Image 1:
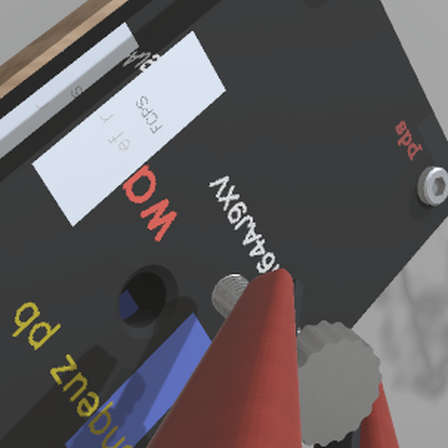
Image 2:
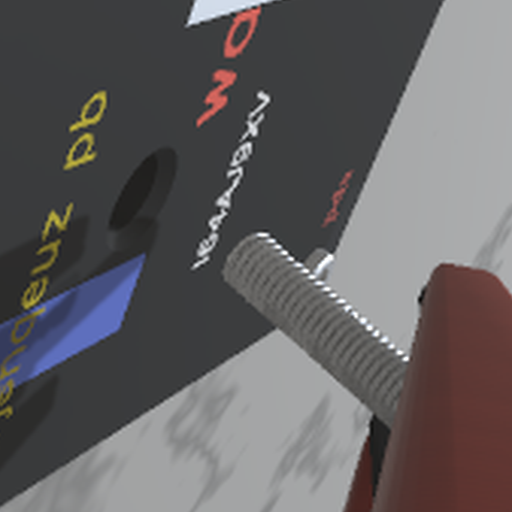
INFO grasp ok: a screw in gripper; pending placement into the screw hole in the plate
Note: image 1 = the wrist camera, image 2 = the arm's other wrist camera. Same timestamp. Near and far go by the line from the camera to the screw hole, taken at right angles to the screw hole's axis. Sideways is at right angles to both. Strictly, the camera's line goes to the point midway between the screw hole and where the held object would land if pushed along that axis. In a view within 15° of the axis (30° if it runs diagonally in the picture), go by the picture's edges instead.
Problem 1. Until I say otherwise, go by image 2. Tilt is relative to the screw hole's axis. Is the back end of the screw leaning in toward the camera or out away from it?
toward
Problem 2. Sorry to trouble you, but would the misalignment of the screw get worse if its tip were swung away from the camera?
Yes
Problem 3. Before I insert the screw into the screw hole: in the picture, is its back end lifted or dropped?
Dropped
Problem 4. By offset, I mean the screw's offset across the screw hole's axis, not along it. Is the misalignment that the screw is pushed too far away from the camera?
Yes
